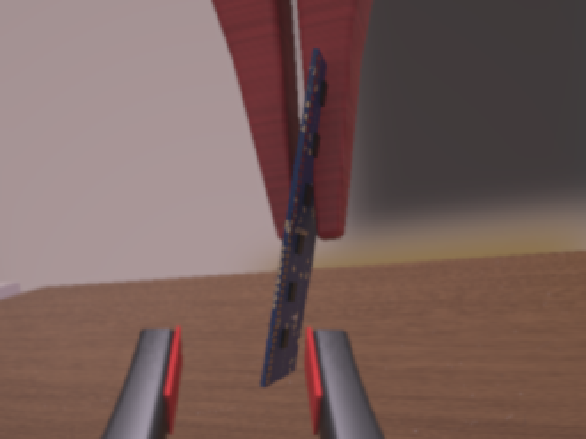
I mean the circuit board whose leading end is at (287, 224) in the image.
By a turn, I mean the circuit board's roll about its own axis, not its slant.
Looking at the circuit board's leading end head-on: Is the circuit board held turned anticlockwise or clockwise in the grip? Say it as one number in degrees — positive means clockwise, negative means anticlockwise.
14
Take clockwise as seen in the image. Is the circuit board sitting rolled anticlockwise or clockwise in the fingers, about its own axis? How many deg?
clockwise, 14°
